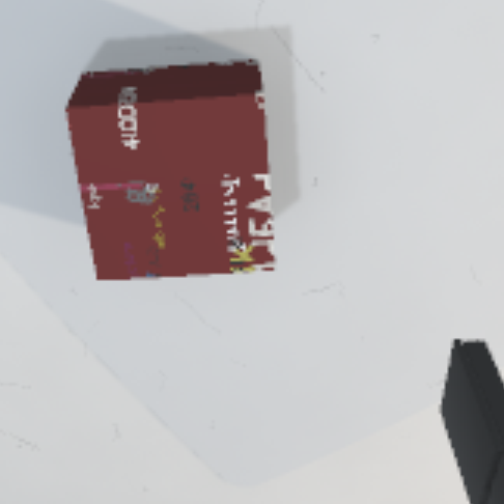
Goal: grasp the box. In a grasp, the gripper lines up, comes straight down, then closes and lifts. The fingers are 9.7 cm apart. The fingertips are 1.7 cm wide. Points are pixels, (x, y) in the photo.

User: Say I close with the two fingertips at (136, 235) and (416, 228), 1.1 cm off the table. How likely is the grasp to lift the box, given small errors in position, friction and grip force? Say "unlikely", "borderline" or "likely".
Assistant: unlikely
